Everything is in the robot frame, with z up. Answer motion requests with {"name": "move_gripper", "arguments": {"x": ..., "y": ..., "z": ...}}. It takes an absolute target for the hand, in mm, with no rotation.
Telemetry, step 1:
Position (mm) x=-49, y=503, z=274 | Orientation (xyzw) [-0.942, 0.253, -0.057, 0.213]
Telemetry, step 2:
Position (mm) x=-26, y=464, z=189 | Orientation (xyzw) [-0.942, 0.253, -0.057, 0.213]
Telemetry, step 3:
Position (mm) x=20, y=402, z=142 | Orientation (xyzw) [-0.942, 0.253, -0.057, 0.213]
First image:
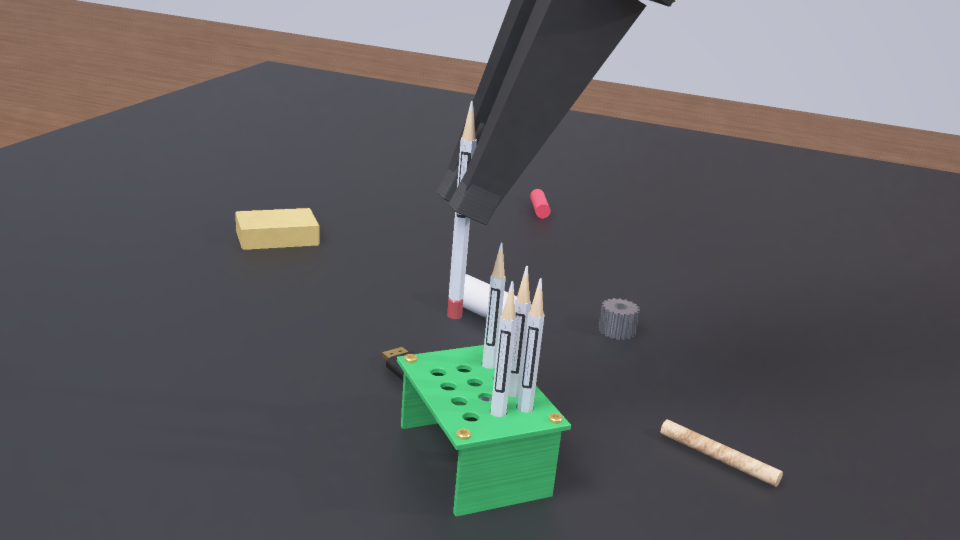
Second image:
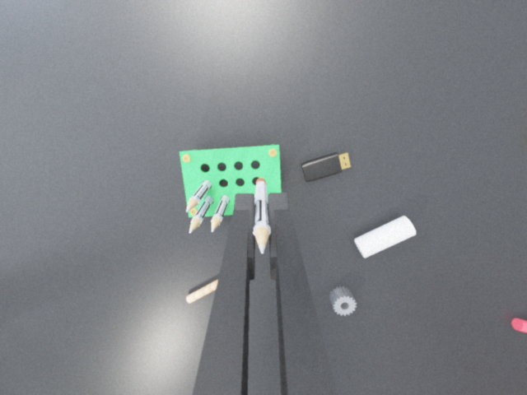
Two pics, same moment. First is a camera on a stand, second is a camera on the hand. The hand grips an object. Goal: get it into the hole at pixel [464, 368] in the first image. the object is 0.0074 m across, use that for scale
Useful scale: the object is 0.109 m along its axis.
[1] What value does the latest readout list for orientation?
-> [-0.942, 0.253, -0.057, 0.213]
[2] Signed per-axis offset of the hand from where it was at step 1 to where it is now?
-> x=69, y=-101, z=-132
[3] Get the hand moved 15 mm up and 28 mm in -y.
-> {"name": "move_gripper", "arguments": {"x": 20, "y": 374, "z": 157}}
